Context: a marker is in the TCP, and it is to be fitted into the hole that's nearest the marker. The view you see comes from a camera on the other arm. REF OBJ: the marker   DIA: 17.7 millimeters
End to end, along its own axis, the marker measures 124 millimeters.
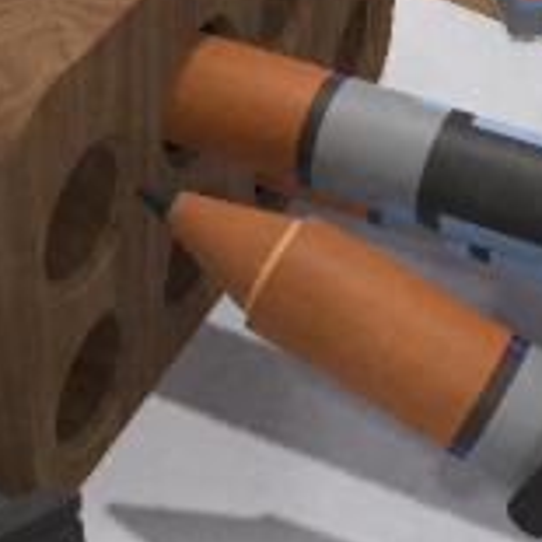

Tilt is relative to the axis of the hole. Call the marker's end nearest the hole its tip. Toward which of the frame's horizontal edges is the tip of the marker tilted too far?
Toward the top edge
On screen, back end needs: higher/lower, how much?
Higher, 11°
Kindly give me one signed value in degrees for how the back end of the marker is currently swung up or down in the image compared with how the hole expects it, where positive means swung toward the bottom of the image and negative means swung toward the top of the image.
+11°
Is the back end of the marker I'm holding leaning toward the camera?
No.
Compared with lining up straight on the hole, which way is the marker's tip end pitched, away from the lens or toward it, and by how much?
Toward the lens, 11°
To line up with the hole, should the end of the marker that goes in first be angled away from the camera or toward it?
away
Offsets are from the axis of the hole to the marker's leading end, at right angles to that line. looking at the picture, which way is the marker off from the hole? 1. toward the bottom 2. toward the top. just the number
2
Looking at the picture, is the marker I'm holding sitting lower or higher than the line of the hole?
higher
